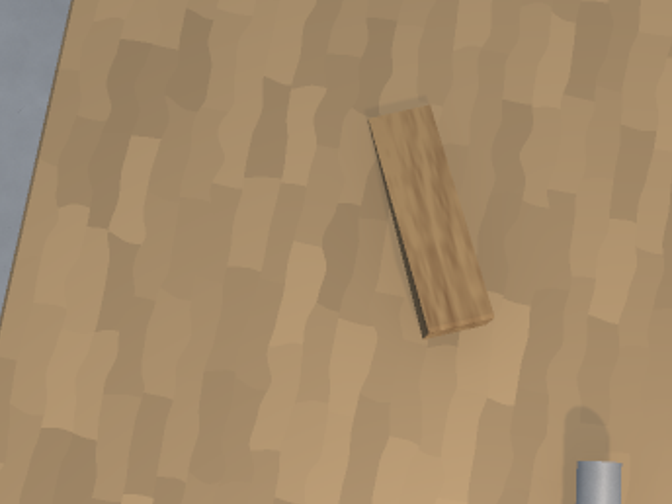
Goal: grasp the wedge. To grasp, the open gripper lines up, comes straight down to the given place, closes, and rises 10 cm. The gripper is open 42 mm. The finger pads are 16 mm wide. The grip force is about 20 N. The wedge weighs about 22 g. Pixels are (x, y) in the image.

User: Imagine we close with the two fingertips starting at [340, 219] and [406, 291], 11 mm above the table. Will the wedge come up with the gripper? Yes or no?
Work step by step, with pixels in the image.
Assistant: Way in: a finger hits the wedge at [421, 306].
Answer: No
